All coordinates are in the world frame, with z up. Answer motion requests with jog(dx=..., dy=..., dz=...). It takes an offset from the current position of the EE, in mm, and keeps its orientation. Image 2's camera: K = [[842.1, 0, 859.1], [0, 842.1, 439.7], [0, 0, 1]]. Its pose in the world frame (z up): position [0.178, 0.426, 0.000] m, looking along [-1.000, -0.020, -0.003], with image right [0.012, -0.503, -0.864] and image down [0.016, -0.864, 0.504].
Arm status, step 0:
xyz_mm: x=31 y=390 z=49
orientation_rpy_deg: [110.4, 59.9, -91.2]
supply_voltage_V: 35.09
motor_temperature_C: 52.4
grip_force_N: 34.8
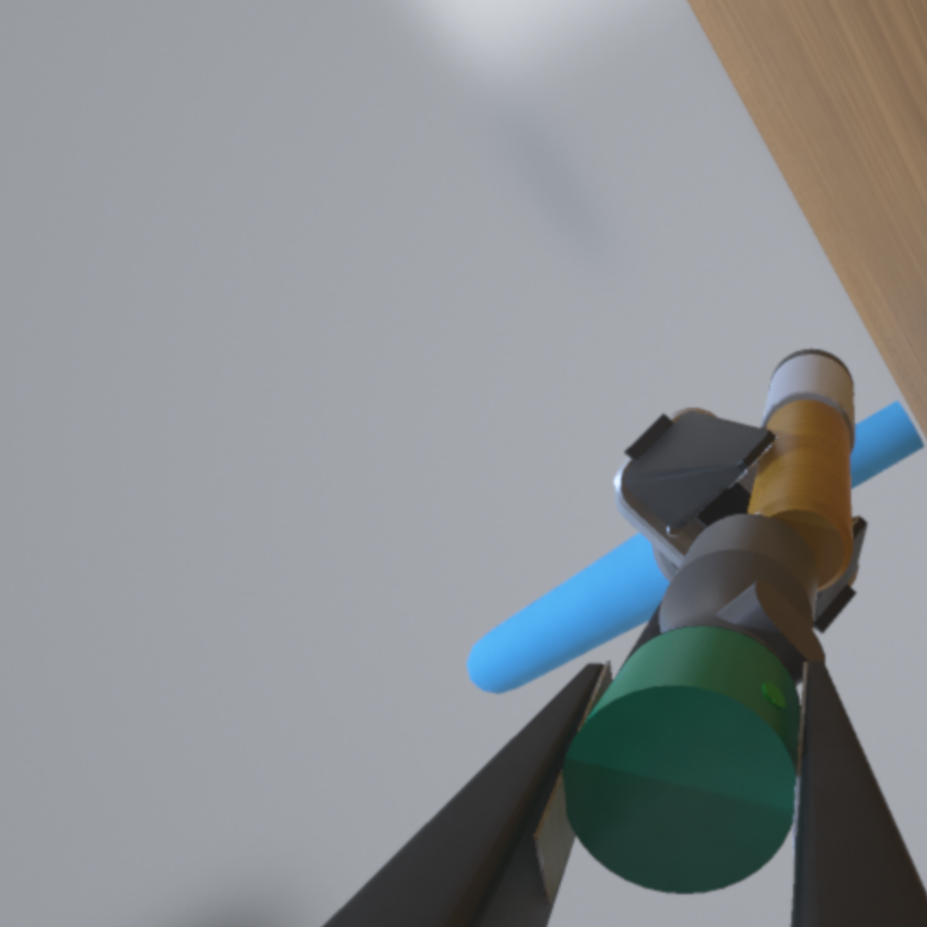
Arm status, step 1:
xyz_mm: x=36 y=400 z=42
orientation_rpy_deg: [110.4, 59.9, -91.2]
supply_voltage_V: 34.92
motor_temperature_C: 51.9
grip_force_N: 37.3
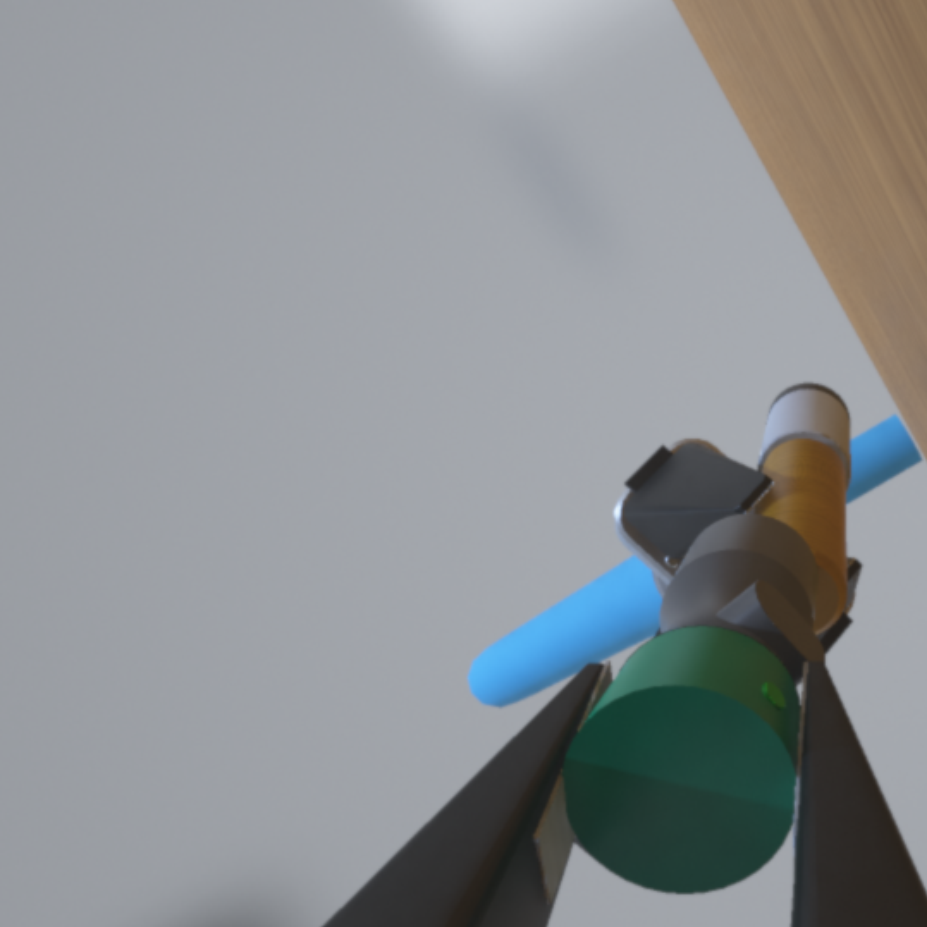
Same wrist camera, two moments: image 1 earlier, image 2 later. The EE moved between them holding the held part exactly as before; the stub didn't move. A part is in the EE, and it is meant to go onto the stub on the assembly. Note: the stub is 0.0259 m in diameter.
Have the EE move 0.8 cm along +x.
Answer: jog(dx=8, dy=0, dz=0)
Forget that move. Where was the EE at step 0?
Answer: x=31 y=390 z=49
